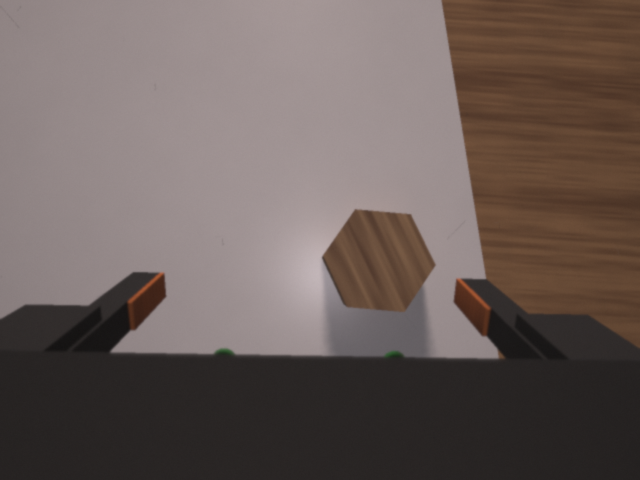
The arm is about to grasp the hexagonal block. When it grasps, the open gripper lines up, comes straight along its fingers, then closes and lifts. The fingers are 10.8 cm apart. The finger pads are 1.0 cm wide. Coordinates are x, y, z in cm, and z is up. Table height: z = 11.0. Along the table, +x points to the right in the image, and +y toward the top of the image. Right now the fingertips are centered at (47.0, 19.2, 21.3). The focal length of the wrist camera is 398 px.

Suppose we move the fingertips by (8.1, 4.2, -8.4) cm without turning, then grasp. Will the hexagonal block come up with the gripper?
No
